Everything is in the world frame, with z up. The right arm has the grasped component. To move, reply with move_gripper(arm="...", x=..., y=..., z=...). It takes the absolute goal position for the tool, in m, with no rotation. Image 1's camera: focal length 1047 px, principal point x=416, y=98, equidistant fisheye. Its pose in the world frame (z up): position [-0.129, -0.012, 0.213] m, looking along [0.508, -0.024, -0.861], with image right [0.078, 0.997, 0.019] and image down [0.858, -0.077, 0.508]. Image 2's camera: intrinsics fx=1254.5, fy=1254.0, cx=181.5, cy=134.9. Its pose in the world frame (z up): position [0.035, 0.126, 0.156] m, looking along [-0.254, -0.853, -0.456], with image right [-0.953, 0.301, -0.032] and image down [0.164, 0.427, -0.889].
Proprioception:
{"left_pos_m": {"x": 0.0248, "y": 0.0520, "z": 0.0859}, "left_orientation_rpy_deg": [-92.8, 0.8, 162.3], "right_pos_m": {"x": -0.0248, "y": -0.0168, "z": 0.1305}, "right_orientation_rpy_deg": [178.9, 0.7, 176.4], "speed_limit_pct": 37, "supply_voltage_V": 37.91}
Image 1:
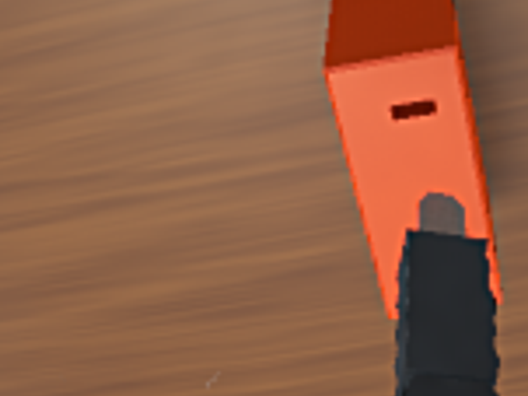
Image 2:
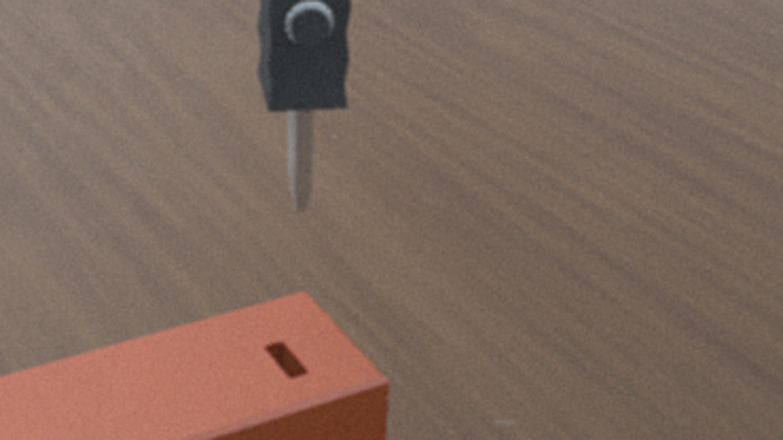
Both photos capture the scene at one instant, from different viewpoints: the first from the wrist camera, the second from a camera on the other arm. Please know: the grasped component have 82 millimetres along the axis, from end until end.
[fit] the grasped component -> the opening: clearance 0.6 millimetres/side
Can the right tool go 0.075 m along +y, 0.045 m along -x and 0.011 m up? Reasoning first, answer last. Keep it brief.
Now at {"x": -0.0248, "y": -0.0168, "z": 0.1305}
Move by {"x": -0.0450, "y": 0.0750, "z": 0.0110}
x: -0.0248 - 0.0450 = -0.0698
y: -0.0168 + 0.0750 = 0.0582
z: 0.1305 + 0.0110 = 0.1415
Answer: move_gripper(arm="right", x=-0.0698, y=0.0582, z=0.1415)
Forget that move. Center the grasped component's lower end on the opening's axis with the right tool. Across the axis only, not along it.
move_gripper(arm="right", x=-0.0247, y=-0.0208, z=0.1305)
